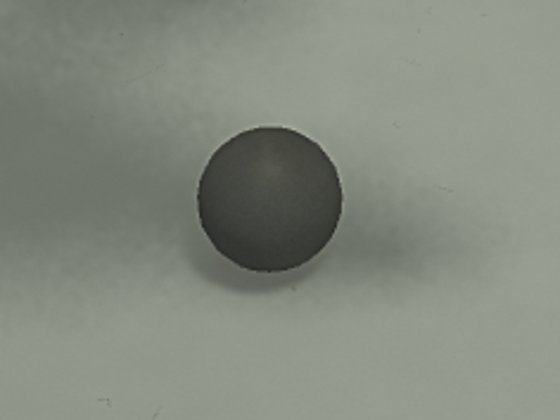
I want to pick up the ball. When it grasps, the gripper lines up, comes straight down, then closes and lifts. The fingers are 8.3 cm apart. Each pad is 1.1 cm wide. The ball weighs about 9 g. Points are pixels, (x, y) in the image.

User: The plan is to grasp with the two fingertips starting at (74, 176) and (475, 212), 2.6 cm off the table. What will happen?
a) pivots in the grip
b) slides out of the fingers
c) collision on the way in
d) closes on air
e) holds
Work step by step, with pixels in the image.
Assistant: Way in: clear.
The fingers overlap it by 0.2 cm from their tips.
They meet a corner or a slope.
That's too steep for friction to hold.
Answer: b
